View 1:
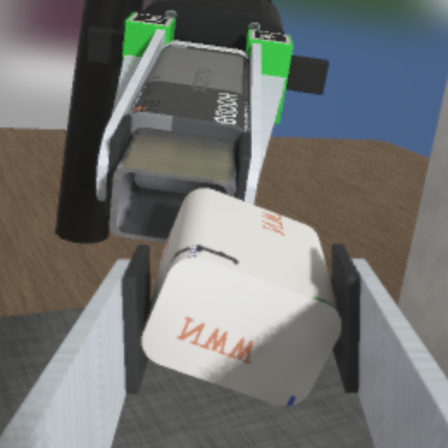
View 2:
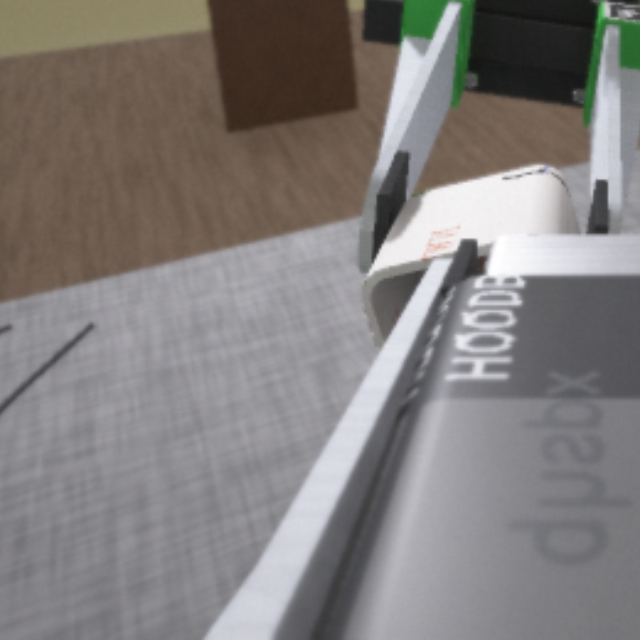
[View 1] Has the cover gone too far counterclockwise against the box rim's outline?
No
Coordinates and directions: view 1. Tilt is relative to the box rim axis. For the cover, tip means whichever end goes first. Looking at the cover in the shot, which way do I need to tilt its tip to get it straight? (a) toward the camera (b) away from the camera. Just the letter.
a
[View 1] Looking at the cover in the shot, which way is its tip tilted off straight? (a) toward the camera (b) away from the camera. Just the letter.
b
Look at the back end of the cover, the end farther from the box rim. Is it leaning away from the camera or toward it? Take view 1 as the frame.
Toward it
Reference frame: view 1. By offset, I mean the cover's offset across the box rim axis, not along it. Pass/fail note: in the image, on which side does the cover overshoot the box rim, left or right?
Right
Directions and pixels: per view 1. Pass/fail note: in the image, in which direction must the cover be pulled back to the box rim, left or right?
Left
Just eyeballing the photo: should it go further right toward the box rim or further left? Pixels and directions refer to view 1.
It should go further left.
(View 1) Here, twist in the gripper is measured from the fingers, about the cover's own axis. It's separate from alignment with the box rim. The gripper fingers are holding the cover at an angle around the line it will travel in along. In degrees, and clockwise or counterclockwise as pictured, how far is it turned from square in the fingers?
23 degrees, clockwise
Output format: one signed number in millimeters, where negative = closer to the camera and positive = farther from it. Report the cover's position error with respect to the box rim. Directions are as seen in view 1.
5.7
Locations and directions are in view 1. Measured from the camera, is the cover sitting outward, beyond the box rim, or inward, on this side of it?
Outward
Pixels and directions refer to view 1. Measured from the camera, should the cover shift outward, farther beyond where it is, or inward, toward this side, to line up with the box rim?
Inward
